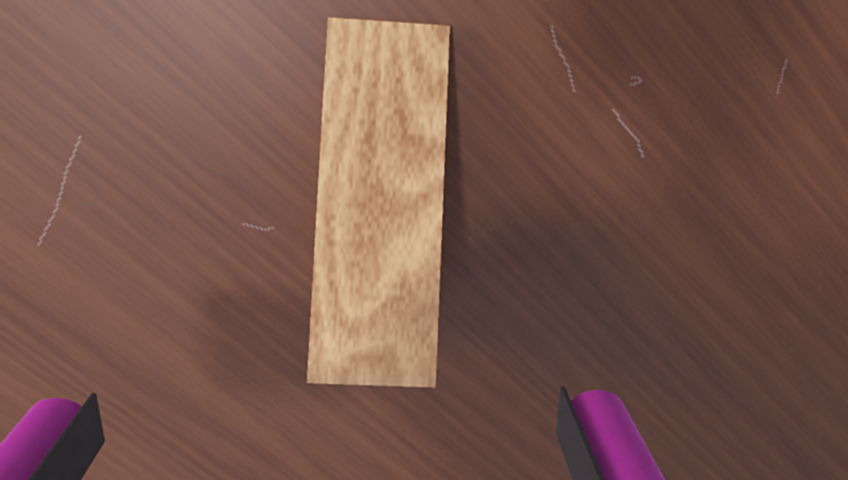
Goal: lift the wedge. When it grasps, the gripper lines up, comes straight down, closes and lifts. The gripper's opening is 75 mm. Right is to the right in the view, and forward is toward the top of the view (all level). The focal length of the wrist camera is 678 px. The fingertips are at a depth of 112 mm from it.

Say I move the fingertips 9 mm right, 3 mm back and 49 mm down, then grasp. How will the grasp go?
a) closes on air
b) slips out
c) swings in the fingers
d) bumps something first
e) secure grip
e

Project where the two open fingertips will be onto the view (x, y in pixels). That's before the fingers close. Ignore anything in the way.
(226, 299) and (545, 297)

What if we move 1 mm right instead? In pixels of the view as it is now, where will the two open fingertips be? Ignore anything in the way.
(108, 417) and (564, 410)
